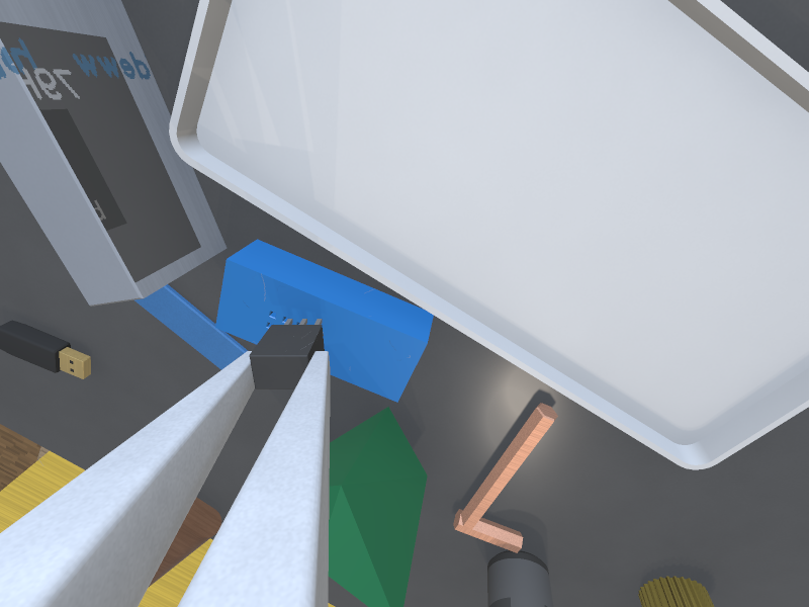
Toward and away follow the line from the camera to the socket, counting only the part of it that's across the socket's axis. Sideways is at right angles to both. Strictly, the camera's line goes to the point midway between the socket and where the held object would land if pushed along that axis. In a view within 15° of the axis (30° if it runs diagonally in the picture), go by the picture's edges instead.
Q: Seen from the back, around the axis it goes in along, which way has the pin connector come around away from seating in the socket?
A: Counterclockwise
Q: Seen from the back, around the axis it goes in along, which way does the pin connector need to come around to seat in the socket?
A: Clockwise
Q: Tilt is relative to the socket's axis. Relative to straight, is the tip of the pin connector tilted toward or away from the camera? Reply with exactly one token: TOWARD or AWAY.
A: AWAY
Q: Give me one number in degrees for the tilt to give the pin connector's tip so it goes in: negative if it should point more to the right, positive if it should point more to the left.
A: -4°
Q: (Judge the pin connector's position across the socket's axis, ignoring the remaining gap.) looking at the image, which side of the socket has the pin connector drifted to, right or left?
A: right
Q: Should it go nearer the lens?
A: No
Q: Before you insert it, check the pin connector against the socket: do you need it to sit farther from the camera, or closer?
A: Farther
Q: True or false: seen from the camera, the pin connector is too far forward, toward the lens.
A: True
